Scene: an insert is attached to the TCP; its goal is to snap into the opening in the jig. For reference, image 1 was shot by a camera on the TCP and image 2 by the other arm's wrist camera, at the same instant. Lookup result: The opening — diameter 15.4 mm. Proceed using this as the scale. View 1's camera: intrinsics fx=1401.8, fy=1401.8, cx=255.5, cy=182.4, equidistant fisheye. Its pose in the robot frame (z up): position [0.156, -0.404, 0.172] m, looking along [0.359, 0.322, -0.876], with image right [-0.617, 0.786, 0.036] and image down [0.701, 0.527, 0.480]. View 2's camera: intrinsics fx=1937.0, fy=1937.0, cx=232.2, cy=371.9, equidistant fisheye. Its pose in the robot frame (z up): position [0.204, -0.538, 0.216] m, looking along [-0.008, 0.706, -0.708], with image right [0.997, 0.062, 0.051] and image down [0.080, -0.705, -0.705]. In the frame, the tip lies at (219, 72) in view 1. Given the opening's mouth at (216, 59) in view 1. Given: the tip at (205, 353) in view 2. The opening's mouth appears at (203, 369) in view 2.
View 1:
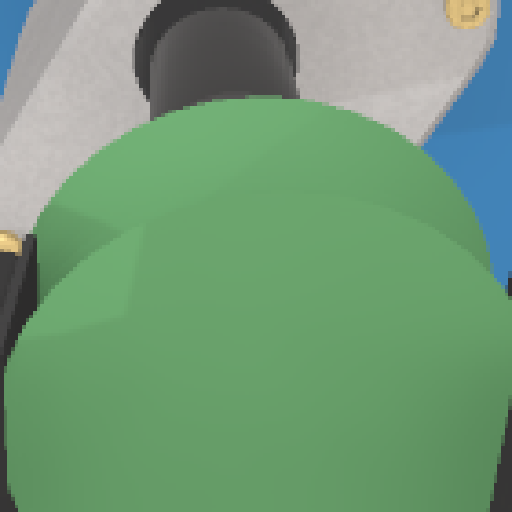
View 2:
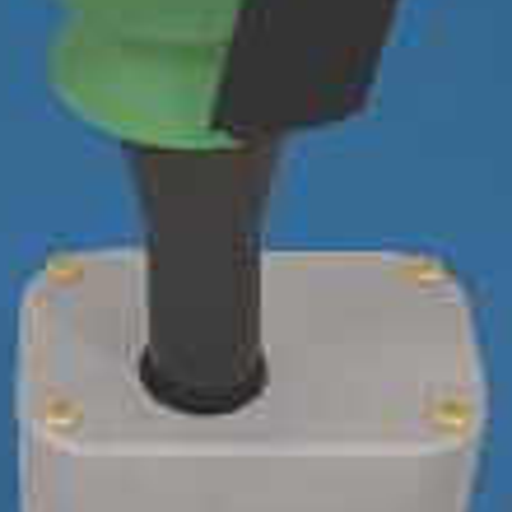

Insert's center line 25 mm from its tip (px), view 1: (236, 190)
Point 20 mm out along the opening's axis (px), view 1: (218, 155)
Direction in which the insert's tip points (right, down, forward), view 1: [-0.08, -0.45, 0.89]
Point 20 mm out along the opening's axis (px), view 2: (210, 247)
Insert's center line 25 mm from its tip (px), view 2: (202, 195)
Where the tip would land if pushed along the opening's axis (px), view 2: (204, 366)
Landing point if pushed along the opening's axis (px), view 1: (219, 63)

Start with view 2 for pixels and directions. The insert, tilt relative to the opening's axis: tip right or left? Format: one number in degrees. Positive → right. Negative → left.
3

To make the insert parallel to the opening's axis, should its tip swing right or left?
Left

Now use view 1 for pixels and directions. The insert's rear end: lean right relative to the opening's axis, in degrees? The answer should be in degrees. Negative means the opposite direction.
2

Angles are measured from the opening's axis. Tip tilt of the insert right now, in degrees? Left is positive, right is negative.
+2°
